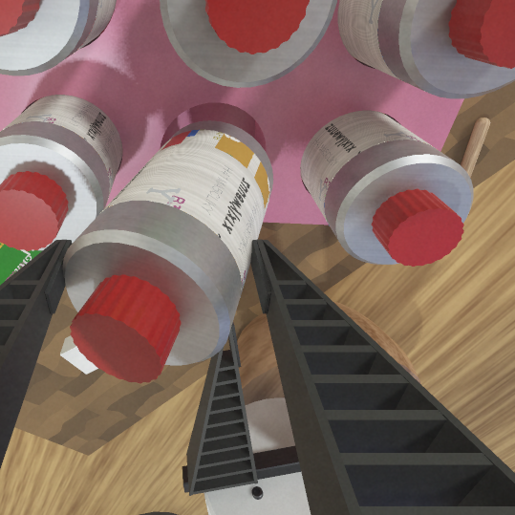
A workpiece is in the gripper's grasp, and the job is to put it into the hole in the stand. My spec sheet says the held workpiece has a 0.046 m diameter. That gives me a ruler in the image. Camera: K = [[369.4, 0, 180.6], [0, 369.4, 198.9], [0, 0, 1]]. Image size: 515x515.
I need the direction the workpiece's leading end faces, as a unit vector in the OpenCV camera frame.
[0.34, -0.52, 0.78]

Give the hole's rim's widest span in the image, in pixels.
107 px

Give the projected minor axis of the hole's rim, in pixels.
97 px

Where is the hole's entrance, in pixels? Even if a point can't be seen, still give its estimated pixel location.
[212, 155]

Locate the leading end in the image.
[216, 173]

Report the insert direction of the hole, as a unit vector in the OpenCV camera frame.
[0.00, -0.51, 0.86]

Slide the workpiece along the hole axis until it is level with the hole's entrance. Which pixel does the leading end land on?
[212, 154]
